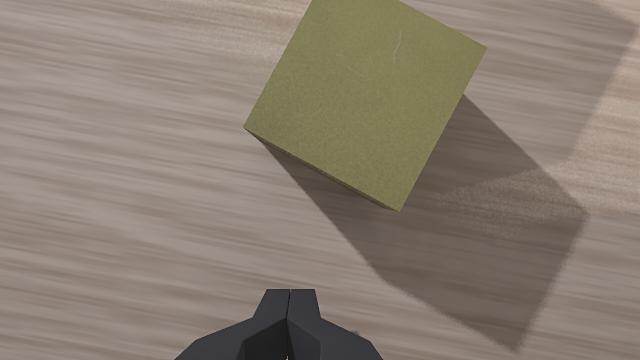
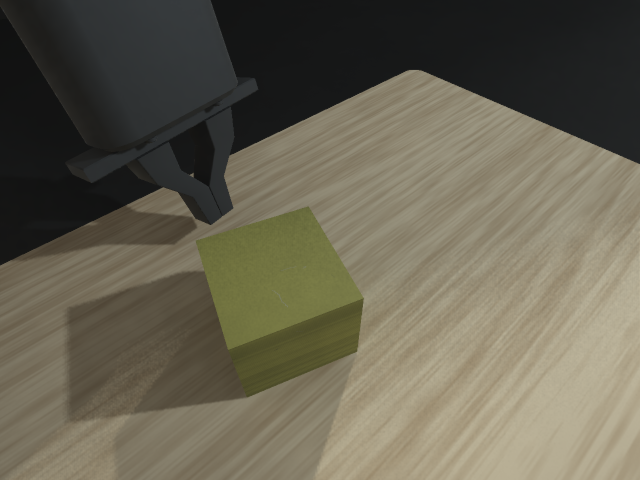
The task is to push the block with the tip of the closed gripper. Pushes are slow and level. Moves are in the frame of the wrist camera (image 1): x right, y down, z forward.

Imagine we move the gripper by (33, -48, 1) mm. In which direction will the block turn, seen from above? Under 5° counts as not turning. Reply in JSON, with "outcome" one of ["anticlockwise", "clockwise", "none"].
{"outcome": "anticlockwise"}

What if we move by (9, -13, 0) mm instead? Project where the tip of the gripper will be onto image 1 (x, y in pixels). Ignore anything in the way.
(319, 265)
